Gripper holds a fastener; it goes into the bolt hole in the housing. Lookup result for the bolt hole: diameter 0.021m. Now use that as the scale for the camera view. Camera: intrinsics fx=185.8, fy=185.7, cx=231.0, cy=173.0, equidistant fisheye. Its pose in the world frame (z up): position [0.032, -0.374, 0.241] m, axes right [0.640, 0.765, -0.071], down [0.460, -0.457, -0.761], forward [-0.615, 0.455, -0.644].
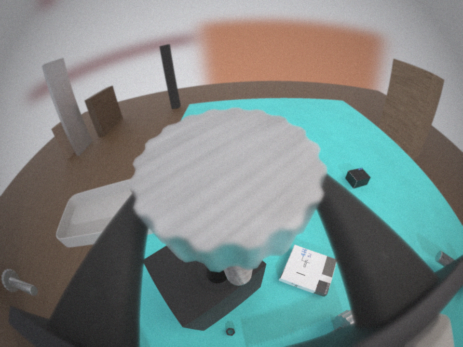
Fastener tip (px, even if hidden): (238, 274)
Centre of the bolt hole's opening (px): (217, 271)
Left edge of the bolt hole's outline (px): (205, 274)
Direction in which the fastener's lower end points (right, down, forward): [0.06, 0.69, 0.72]
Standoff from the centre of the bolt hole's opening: 12.1 mm
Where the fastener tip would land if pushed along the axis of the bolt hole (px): (239, 278)

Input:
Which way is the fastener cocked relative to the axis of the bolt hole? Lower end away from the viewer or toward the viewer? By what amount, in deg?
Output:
5.7 degrees away

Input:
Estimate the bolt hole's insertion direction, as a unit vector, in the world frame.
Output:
[0.00, 0.00, -1.00]

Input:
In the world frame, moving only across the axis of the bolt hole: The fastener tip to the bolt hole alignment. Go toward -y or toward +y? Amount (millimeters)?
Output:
10.1 mm -y

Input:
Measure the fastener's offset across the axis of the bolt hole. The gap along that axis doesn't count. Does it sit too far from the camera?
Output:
No.

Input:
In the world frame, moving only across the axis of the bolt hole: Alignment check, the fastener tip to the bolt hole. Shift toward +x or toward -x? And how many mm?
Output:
17.2 mm -x
